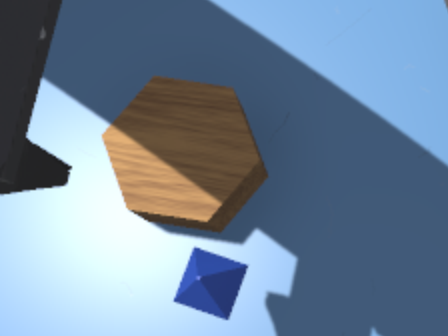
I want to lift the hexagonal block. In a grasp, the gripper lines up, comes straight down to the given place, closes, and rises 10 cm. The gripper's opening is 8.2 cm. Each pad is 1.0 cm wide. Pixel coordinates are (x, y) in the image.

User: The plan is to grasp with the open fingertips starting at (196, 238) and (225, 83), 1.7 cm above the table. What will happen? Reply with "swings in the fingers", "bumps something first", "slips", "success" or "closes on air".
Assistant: success
